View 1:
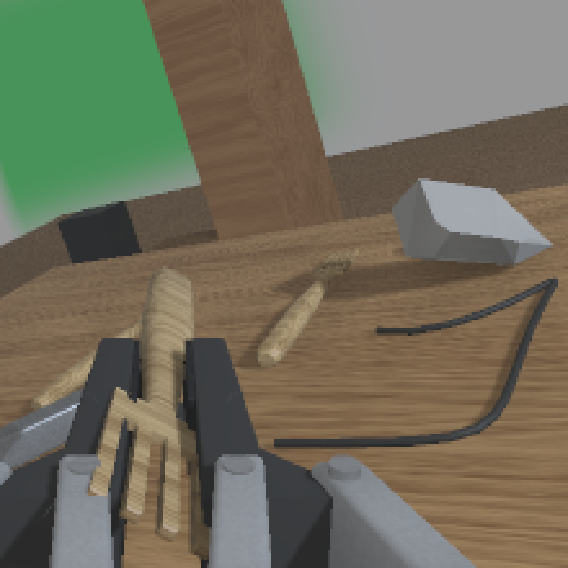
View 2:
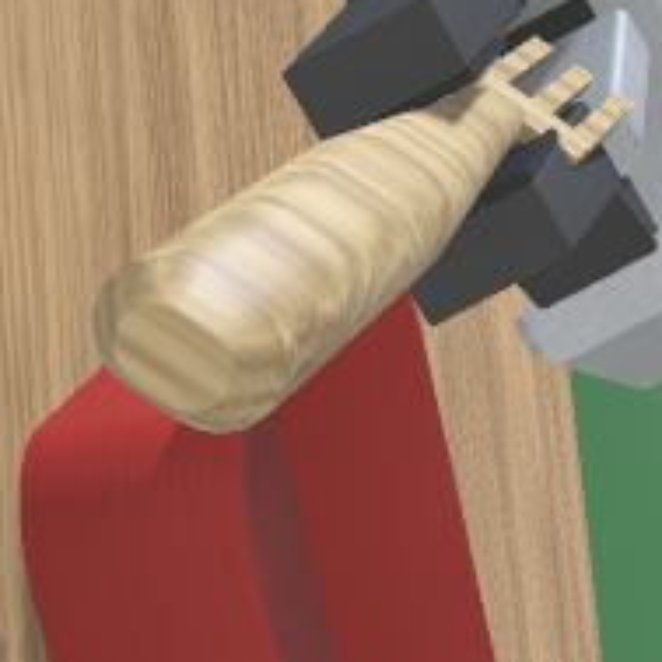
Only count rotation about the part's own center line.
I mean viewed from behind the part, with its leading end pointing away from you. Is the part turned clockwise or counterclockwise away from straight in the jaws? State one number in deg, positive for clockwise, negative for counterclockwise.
28

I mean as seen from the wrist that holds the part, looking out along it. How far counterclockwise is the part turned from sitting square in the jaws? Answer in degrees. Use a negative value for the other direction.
-28

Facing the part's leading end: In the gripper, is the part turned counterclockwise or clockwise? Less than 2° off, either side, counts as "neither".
counterclockwise
